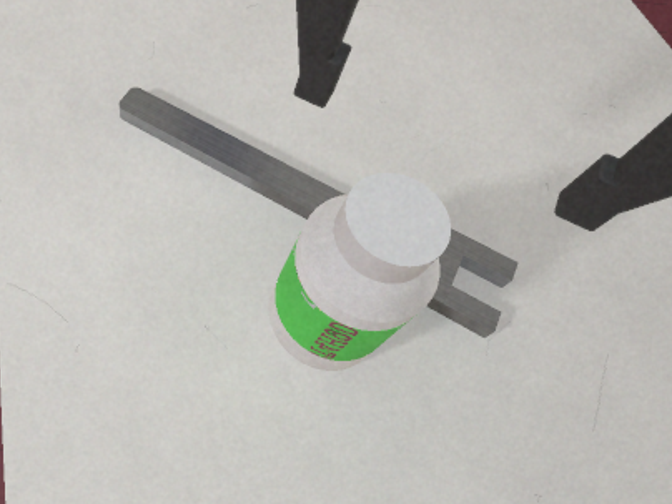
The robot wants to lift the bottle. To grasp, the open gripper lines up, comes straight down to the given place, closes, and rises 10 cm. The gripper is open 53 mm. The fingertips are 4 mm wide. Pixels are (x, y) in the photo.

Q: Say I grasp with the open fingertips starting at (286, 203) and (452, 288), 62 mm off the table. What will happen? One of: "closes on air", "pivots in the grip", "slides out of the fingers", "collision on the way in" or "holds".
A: holds
